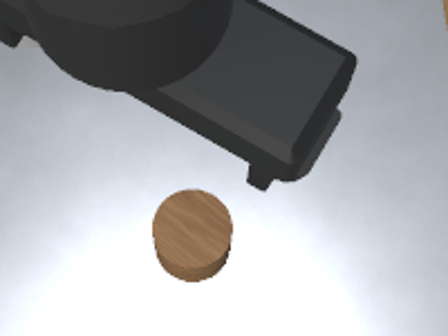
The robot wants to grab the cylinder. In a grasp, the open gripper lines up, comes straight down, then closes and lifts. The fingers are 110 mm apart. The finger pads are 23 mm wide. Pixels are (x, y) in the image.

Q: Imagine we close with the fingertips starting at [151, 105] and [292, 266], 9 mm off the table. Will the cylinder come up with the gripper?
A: No
